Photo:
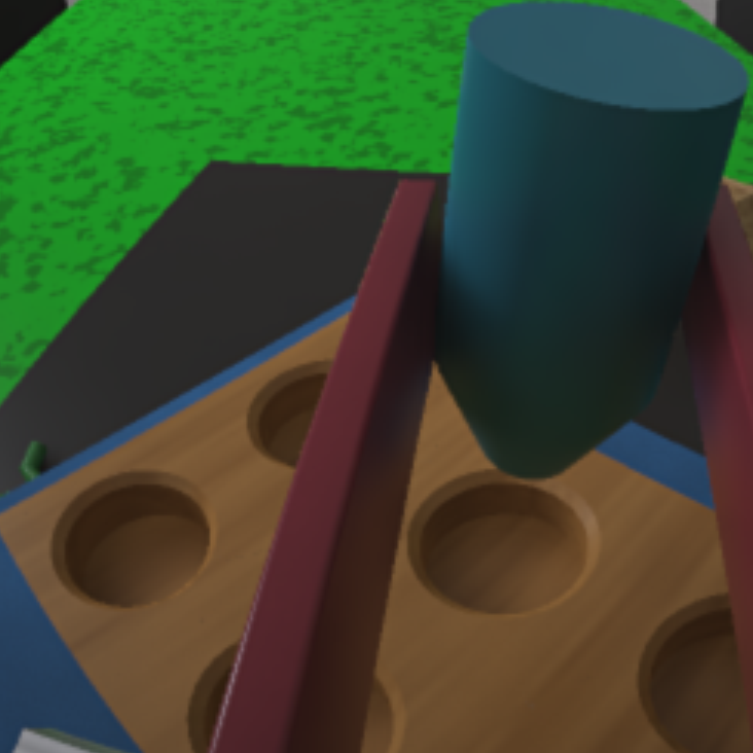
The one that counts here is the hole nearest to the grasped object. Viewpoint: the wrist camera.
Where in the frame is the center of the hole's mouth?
(503, 538)
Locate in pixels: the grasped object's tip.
(528, 442)
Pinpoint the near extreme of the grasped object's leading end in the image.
(531, 479)
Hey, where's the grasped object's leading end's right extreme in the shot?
(577, 445)
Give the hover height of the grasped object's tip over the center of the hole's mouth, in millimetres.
35 mm
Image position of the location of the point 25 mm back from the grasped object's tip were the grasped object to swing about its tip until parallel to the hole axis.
(525, 300)
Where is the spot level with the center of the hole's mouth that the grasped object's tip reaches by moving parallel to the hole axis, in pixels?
(532, 577)
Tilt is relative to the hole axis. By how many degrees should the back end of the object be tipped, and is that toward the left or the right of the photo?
9°, toward the left.
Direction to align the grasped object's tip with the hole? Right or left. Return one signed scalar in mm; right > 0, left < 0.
-5
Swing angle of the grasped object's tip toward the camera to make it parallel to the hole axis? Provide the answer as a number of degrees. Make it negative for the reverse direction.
1
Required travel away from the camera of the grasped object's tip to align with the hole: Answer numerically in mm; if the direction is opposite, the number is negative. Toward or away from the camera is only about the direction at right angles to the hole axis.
9
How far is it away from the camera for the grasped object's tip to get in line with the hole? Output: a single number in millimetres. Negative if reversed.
9
